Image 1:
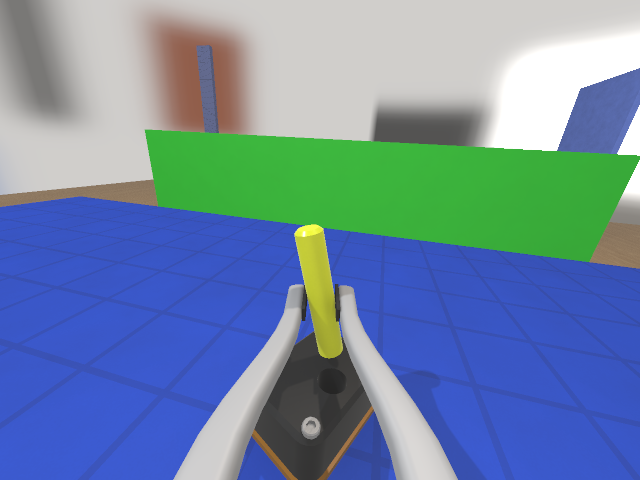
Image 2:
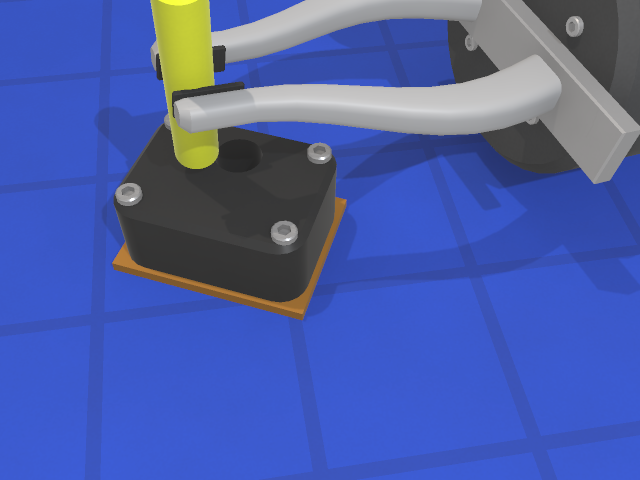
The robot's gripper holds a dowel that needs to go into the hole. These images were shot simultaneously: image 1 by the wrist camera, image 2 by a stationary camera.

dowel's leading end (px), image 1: (331, 351)
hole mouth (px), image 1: (332, 380)
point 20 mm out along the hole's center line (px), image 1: (335, 344)
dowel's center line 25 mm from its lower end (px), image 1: (322, 306)
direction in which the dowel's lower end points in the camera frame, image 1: [0.16, 0.93, 0.34]
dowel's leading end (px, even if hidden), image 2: (197, 153)
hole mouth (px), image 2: (238, 155)
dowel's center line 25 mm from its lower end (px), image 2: (190, 95)
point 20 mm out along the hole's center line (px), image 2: (232, 99)
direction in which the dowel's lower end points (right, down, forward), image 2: [-0.09, 0.45, 0.89]
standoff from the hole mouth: 5.4 mm
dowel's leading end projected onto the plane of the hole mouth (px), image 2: (199, 167)
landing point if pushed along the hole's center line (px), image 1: (330, 359)
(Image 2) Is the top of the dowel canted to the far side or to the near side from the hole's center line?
near side
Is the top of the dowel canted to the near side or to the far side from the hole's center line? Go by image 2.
near side
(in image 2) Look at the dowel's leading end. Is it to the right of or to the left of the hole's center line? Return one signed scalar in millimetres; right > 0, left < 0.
-11.1
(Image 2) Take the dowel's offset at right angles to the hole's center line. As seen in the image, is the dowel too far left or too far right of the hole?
Too far left
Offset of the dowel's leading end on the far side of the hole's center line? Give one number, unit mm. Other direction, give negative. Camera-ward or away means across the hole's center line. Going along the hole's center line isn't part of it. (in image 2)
-3.0
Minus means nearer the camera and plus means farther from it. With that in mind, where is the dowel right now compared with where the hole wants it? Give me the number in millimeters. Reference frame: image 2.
-3.0 mm
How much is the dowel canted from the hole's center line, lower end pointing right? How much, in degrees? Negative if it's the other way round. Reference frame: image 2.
-2
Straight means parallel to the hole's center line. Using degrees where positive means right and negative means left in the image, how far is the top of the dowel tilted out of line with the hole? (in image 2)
2°
